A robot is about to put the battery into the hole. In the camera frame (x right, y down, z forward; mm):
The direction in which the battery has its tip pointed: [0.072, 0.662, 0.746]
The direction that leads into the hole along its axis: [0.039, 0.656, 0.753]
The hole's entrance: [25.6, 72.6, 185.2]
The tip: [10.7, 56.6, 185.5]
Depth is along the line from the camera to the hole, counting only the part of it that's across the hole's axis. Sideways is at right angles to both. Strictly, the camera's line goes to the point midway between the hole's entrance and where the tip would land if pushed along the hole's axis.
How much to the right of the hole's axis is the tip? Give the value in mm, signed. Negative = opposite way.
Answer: -16.1
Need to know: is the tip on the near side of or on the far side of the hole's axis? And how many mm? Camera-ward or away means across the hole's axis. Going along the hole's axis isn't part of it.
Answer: Far side, 10.0 mm
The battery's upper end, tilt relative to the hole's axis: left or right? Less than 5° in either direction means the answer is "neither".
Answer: neither
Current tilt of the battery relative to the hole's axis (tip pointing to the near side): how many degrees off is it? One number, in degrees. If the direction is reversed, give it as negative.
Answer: 0
